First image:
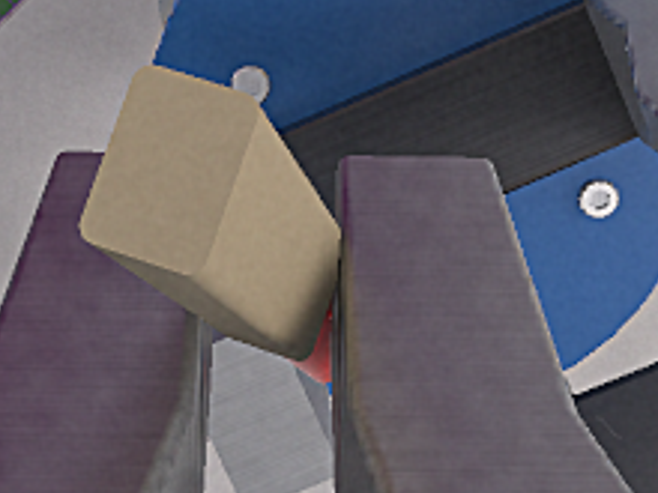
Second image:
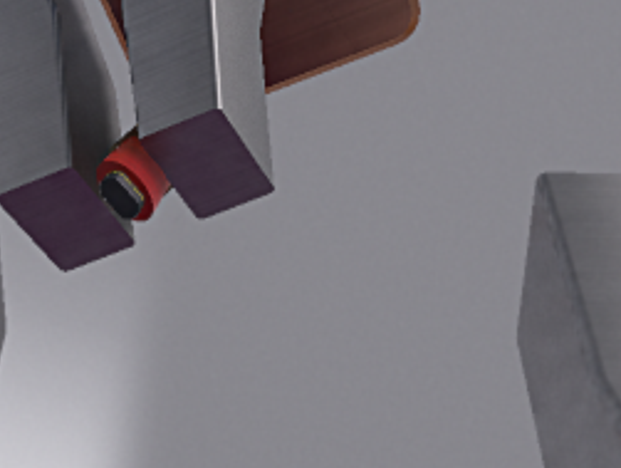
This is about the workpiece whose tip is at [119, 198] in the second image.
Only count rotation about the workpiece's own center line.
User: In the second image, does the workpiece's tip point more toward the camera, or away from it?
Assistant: Toward
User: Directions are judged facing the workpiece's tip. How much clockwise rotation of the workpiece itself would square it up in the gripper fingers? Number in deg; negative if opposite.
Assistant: 18
